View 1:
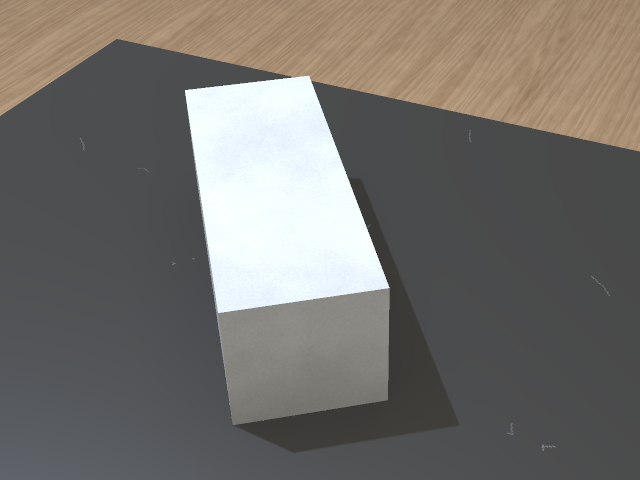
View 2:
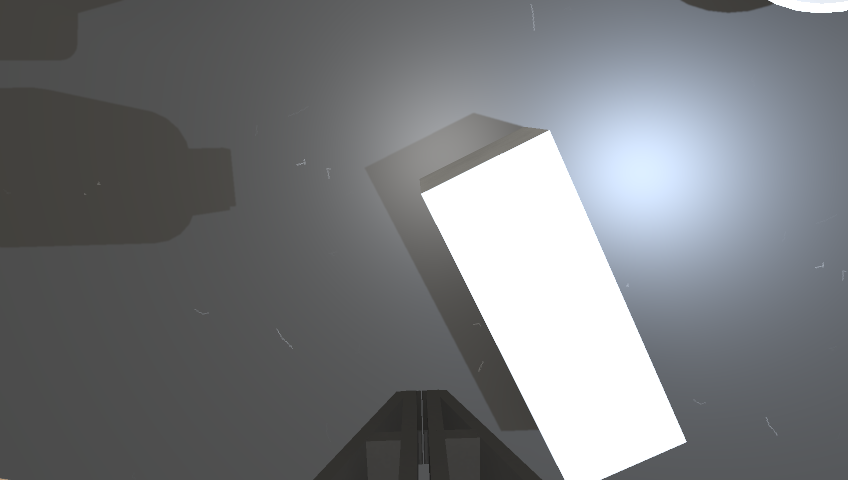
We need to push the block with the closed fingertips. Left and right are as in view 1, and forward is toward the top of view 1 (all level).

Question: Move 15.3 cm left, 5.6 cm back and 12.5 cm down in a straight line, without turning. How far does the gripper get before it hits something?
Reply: All the way
